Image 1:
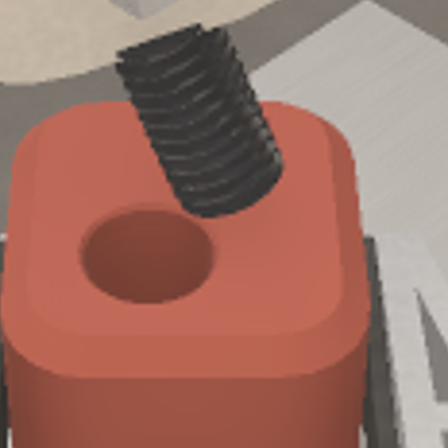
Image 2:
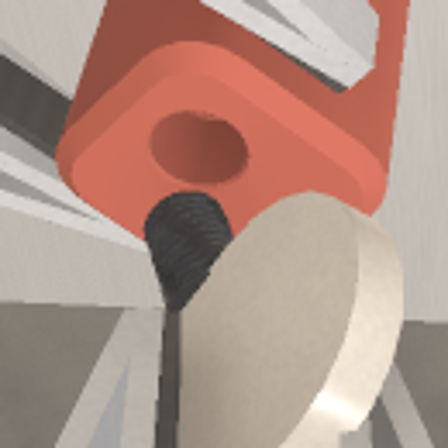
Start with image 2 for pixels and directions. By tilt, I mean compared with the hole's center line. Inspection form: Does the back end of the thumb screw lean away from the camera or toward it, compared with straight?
The back end leans 15° toward the camera.
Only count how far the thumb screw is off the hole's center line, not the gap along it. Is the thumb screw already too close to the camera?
No
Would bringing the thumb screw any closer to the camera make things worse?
No
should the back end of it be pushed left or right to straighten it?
left
